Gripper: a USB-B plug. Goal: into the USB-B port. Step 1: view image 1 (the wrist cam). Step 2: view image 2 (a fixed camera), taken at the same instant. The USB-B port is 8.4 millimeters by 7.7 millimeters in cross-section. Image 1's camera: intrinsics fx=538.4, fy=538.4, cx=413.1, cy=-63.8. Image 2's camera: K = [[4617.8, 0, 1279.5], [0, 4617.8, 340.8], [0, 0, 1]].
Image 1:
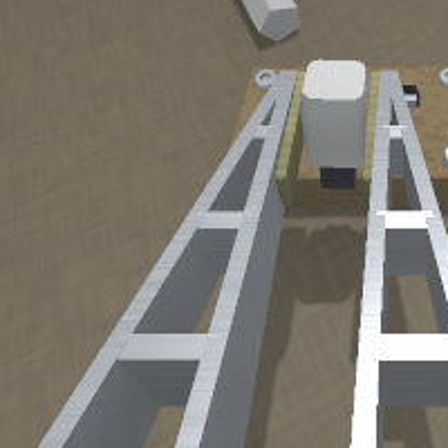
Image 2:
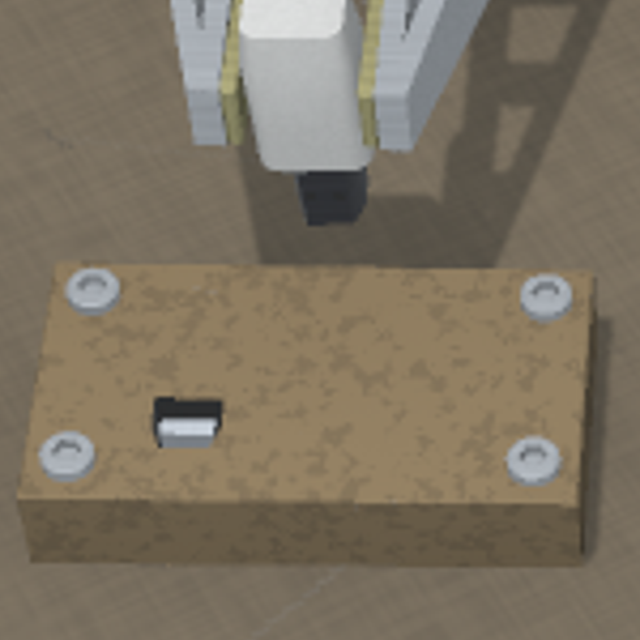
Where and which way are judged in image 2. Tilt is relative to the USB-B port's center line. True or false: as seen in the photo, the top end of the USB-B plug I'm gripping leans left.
True
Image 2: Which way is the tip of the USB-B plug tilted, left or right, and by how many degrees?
Right, 3 degrees
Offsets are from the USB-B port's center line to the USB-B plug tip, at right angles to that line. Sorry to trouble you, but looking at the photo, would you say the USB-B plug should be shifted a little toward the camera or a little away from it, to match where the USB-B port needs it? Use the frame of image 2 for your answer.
toward
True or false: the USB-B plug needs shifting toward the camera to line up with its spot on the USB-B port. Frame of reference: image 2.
True
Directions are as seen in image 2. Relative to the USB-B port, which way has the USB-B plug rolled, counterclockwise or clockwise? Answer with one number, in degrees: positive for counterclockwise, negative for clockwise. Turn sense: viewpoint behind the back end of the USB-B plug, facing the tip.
-1
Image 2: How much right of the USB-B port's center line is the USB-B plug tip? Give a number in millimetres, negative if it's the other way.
+21.5
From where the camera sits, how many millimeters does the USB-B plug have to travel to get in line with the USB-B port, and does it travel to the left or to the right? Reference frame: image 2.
21.5 mm, to the left
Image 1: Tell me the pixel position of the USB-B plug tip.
[340, 174]
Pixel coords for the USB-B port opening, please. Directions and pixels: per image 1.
[405, 96]
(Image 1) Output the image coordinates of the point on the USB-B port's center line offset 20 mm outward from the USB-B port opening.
[405, 49]
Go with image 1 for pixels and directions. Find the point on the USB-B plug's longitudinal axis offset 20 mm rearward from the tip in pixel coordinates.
[337, 124]
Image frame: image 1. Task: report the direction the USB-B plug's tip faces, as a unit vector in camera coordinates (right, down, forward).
[-0.05, 0.81, 0.59]
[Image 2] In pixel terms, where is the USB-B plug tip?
[334, 203]
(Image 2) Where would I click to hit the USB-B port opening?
[186, 423]
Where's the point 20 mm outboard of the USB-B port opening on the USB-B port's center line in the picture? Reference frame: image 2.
[167, 318]
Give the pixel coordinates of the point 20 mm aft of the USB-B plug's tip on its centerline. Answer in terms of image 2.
[311, 95]
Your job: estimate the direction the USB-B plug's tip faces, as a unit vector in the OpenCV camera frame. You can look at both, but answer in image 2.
[-0.02, 0.63, 0.78]
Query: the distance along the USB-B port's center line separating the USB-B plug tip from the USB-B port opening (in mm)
7.5
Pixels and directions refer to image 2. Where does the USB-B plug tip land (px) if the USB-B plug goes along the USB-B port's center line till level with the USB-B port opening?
[339, 243]
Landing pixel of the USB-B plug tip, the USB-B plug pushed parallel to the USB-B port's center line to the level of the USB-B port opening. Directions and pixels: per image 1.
[342, 191]
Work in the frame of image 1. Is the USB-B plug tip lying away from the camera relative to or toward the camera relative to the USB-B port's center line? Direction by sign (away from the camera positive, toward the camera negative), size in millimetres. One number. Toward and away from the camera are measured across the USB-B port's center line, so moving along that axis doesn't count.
-26.9
